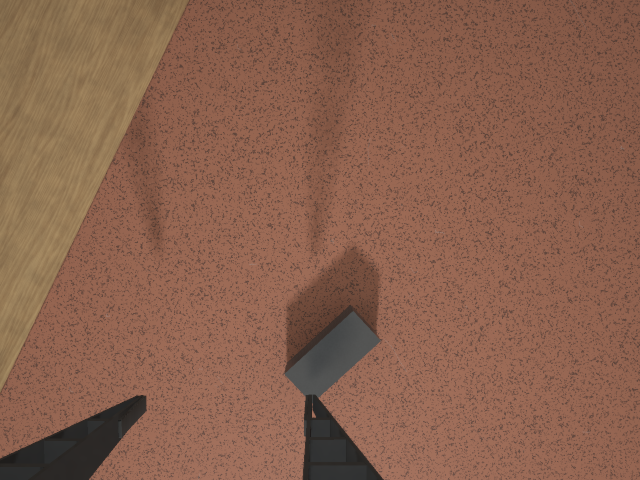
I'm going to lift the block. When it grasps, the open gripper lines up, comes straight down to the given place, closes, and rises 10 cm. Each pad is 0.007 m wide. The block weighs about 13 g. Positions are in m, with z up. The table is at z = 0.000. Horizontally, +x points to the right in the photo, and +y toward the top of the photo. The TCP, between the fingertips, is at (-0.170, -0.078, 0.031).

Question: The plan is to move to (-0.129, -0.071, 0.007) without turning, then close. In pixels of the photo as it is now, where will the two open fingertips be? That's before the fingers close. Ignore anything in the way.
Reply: (245, 367) and (383, 367)

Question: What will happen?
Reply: It's held firmly, and lifts cleanly.

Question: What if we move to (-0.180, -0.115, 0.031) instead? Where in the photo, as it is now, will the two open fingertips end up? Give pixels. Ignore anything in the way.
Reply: (127, 479) and (284, 478)

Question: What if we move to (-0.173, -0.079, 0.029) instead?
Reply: (141, 404) and (298, 403)

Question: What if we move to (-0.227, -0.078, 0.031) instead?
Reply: (23, 403) and (182, 402)

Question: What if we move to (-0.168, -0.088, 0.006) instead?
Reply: (173, 397) and (310, 397)
